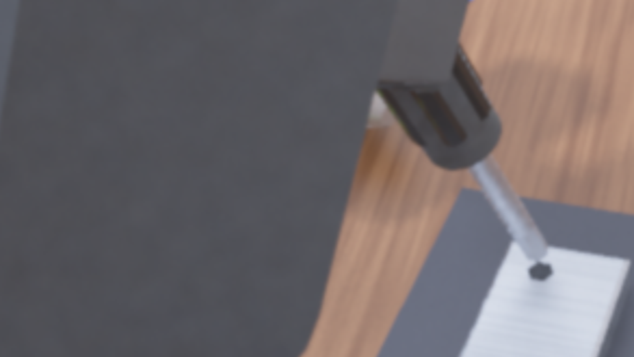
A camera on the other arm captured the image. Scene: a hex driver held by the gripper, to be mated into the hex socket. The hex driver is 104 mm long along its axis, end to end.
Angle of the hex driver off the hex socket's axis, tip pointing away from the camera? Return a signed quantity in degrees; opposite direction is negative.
+9

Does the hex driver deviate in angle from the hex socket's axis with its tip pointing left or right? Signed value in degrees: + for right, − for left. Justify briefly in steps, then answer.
Tip at (537,252)
30 mm back along its center line: (483,168)
If it were straight, that would be at (521,139)
The difference has a component of 41.6 px left
At about 5.62 px/mm, that's 41.6 / 5.62 = 7.4 mm
Its upper end leans asin(7.4 / 30) = 14° that way, so its tip points right
Answer: +14

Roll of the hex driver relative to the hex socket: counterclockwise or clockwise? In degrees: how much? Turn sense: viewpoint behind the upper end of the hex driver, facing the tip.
Unclear from this view: probably between 26° clockwise and 1° counterclockwise. A closer look or another angle would help.
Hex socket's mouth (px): (540,271)
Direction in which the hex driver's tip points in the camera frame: [0.28, 0.50, 0.82]
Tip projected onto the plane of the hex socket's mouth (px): (539,267)
